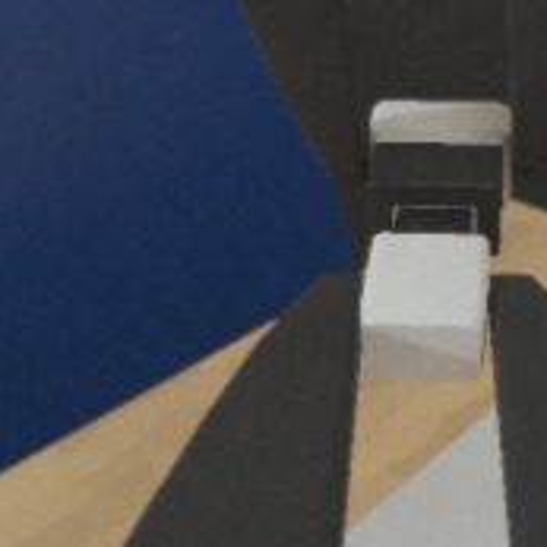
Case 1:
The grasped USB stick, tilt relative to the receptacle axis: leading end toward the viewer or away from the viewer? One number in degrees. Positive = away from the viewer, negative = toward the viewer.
5
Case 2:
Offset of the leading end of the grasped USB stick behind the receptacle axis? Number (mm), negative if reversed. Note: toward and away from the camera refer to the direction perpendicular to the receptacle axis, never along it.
0.0
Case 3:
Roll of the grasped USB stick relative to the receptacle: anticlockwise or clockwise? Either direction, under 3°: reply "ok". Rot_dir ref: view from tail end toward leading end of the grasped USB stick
ok
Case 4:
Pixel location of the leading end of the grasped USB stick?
[435, 221]
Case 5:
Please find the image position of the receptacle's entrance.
[434, 220]
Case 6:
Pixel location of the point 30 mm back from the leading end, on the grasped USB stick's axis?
[423, 327]
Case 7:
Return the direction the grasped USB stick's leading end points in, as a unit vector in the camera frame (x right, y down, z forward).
[0.08, -0.55, 0.83]
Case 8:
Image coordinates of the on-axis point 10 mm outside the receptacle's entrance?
[431, 256]
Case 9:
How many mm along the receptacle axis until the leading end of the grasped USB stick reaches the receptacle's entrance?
0.3 mm
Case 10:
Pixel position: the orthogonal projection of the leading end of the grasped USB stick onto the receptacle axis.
[434, 221]
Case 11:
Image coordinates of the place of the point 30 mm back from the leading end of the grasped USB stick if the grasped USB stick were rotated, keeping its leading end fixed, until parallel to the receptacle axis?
[423, 341]
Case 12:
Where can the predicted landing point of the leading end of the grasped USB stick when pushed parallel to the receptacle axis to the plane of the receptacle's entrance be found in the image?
[435, 220]
